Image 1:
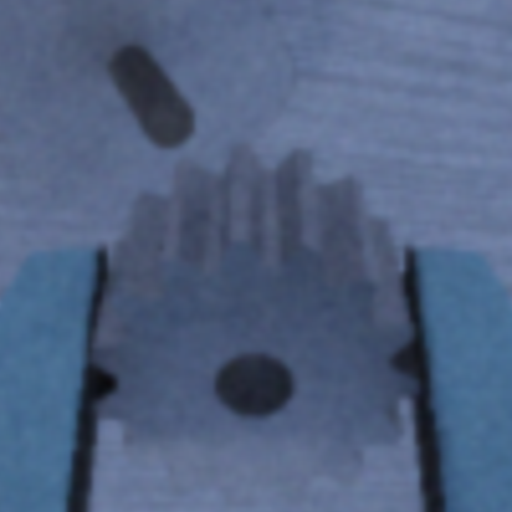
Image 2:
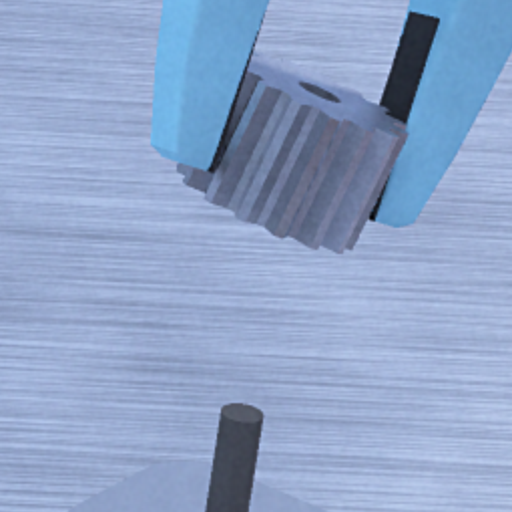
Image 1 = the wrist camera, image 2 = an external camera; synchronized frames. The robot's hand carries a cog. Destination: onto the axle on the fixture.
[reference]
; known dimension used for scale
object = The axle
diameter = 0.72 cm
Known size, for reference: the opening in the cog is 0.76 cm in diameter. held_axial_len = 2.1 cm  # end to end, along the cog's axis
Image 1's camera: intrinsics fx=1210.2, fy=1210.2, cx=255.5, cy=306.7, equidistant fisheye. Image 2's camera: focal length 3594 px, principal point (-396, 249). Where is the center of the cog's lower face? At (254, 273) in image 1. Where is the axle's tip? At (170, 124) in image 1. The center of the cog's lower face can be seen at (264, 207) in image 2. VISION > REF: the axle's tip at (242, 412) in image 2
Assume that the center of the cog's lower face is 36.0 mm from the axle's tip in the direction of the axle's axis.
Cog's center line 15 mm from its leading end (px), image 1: (254, 349)
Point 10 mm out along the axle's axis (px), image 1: (189, 153)
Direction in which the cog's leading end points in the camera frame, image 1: [0.00, -0.53, 0.85]
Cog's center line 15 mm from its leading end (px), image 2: (303, 126)
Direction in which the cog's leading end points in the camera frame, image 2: [-0.37, 0.88, 0.30]
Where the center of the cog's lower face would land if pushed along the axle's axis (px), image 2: (233, 404)
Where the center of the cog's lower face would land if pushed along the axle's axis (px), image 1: (171, 145)
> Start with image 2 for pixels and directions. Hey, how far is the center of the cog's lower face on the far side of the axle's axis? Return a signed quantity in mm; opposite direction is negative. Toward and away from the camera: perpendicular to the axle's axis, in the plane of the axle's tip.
+2.7
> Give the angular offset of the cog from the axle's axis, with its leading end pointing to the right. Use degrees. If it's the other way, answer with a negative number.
-16
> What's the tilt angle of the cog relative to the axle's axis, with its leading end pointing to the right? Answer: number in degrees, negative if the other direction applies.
-16
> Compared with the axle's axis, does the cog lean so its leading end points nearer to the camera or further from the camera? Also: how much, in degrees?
9° nearer
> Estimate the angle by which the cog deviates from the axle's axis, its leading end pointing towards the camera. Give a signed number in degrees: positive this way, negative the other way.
+9
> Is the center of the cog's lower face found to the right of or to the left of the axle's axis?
Left
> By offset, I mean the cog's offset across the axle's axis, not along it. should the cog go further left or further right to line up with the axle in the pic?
further right
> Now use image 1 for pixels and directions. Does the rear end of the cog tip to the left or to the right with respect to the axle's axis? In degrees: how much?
18° left
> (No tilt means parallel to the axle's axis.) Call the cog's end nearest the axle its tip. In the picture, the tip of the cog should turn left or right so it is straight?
left
